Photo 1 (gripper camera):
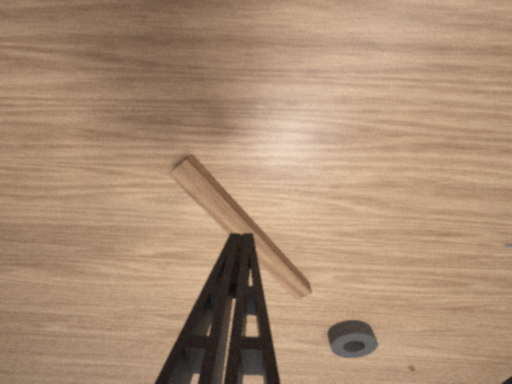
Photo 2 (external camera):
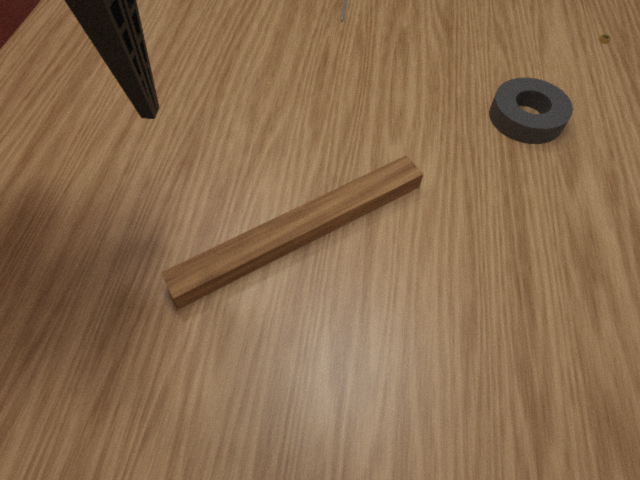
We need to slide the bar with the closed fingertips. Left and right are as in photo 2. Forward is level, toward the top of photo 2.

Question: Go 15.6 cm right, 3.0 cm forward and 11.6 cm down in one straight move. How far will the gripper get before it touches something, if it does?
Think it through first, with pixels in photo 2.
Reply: Path of the gripper's tip: (150, 112) to (383, 193)
Height above the table: 11.4 cm to -0.2 cm
After 16.5 cm, a finger hits the bar at (360, 183).
Answer: About 16.5 cm
